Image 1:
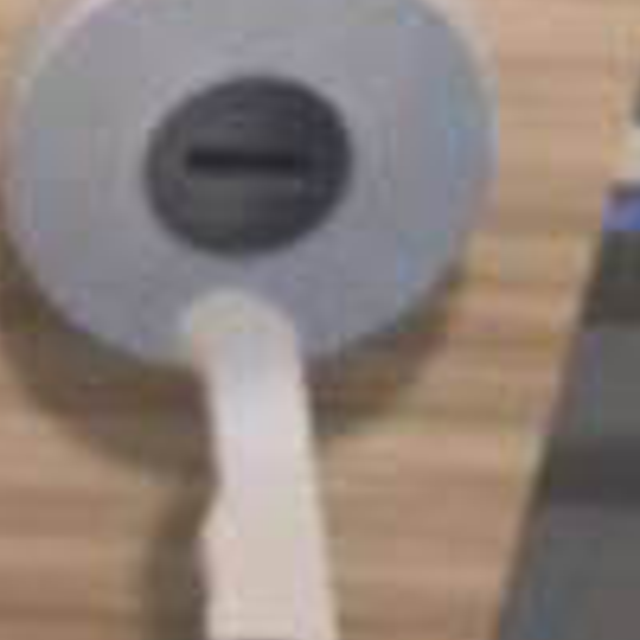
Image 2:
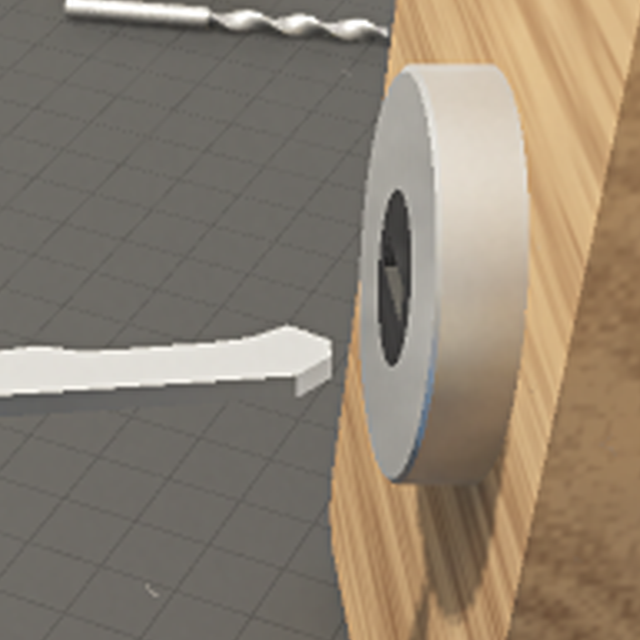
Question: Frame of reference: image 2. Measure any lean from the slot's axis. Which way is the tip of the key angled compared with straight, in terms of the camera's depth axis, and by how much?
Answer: Toward the camera, 3.8°

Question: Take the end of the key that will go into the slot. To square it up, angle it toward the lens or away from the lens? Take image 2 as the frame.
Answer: Away from the lens

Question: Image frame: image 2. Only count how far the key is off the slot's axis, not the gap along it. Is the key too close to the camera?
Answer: No.

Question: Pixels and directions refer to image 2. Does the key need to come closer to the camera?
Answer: Yes.

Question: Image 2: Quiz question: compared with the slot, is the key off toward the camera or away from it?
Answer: Away from it

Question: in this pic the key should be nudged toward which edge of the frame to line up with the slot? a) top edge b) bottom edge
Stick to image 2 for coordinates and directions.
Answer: a

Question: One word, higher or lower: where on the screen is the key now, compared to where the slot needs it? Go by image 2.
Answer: lower

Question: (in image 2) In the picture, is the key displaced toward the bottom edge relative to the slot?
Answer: Yes

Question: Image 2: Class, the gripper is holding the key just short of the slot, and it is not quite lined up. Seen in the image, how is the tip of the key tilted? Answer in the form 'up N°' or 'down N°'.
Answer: up 3.7°

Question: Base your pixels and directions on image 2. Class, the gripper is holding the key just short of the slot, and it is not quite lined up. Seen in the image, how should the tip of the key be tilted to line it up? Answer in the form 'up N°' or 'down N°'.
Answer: down 3.7°
